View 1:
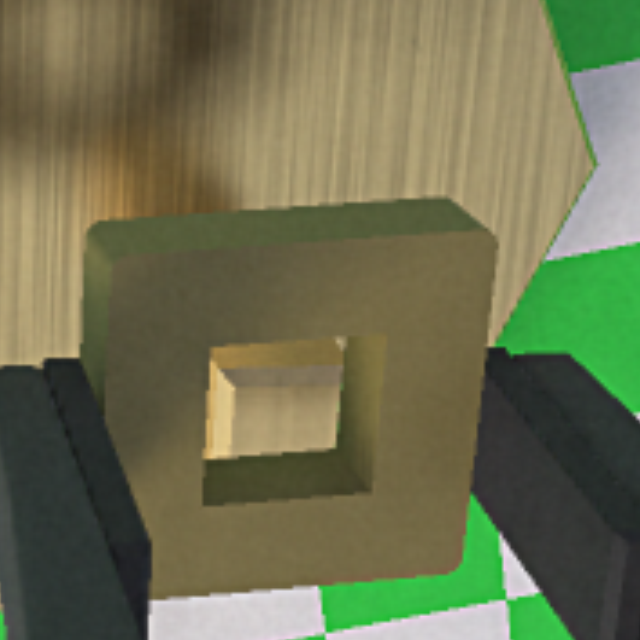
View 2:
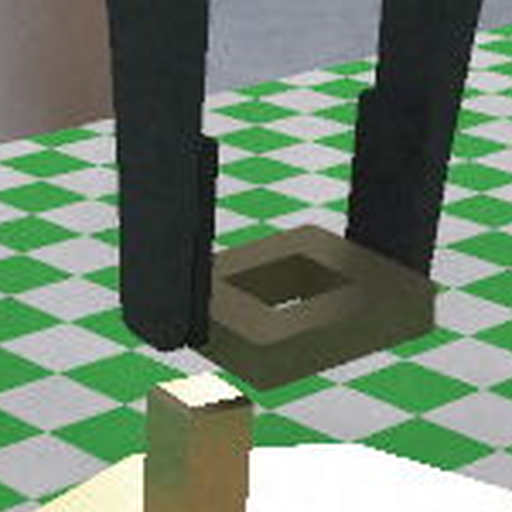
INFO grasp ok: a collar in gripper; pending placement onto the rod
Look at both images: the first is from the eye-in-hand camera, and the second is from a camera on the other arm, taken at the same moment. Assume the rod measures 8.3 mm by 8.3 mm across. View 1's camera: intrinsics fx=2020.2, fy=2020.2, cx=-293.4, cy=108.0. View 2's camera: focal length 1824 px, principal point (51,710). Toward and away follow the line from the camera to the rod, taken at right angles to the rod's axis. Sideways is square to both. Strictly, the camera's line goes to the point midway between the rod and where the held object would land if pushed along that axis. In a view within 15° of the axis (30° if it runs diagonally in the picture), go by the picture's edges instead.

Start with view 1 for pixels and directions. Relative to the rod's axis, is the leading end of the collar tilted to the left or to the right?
left
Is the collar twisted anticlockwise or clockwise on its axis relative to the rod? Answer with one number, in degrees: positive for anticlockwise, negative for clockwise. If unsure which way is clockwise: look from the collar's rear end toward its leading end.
0.0
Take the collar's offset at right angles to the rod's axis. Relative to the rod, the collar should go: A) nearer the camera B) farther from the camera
B
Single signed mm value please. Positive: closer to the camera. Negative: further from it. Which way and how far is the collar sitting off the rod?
9.5
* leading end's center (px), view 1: (259,379)
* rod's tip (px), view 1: (283,433)
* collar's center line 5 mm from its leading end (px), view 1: (293,421)
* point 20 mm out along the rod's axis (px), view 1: (386,616)
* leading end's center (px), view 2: (288,327)
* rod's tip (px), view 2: (200,389)
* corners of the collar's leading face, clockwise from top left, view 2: (143,322), (311,267), (439,332), (261,395)
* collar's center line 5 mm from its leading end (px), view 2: (287,280)
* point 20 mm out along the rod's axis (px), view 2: (211,202)
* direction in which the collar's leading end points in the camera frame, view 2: [0.09, 0.80, 0.59]
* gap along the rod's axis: 9.0 mm
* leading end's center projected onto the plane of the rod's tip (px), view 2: (281,410)
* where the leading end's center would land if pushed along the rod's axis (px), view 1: (221,311)
